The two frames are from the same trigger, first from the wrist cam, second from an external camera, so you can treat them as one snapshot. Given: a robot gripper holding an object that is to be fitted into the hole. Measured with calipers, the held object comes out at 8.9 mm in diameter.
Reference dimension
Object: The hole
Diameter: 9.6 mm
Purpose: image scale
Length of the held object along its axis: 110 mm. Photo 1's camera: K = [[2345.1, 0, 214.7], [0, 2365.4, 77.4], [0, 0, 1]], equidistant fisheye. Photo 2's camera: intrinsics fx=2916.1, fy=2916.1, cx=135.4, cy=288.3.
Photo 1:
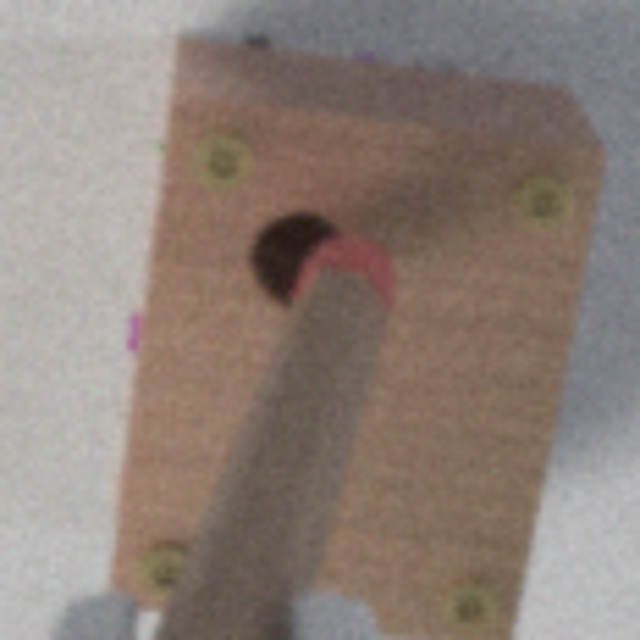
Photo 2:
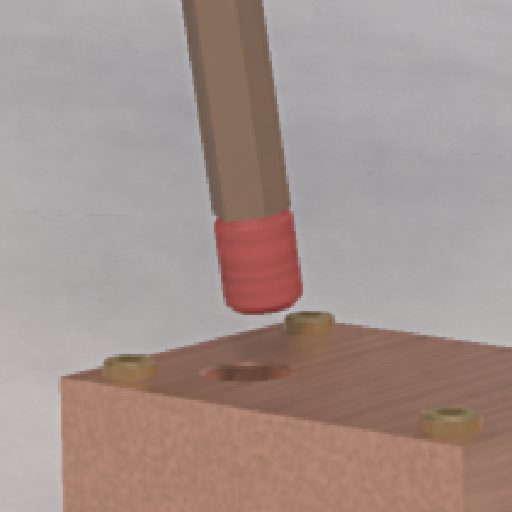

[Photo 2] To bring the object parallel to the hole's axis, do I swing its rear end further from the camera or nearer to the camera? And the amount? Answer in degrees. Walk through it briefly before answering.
If it were straight, the object would be seen about 79° from end-on
It's seen about 74° from end-on
Its rear end leans 79 - 74 = 5° nearer to the camera, so its leading end points further from the camera
Final answer: Further, 5 degrees
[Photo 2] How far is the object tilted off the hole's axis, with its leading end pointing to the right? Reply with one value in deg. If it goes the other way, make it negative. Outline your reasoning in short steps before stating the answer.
Leading end at (265, 305)
30 mm back along its center line: (227, 42)
If it were straight, that would be at (261, 35)
The difference has a component of 33.8 px to the left
At about 9.22 px/mm, that's 33.8 / 9.22 = 3.7 mm
Its rear end leans asin(3.7 / 30) = 7° that way, so its leading end points to the right
Final answer: 7
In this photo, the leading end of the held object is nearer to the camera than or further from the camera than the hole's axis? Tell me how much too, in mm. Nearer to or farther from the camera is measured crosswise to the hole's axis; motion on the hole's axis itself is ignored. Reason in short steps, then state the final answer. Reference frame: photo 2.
Photo 2: leading end at (265, 305), hole at (247, 371)
Photo 1: leading end at (351, 278), hole at (301, 260)
Let g be the gap along the axis, d the offset away from photo 2's camera, and s the offset to the right in photo 2
s ≈ 2.1 mm
In photo 2 it looks 7.3 mm out along the axis: 0.98 g + 0.21 d = 7.3
In photo 1 it looks 4.5 mm across the axis (right is positive): 0.9 d + 0.44 s = 4.5
Solving: g = 6.6 mm, d = 4.0 mm
Final answer: Further, 4.0 mm
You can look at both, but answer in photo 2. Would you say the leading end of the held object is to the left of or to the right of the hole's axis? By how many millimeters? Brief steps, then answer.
Leading end at (265, 305), hole at (247, 371)
Gap along the axis ≈ 6.6 mm
Pushed straight in, it lands at (266, 363)
Its miss has a component of 19.0 px to the right
Scale that way ≈ 9.05 px/mm
Offset = 19.0 / 9.05 = 2.1 mm
Final answer: Right, 2.1 mm
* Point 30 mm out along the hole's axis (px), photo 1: (313, 372)
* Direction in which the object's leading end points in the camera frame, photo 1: [0.15, -0.19, 0.97]
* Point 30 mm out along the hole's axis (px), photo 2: (243, 100)
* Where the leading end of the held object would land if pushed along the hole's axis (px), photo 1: (347, 256)
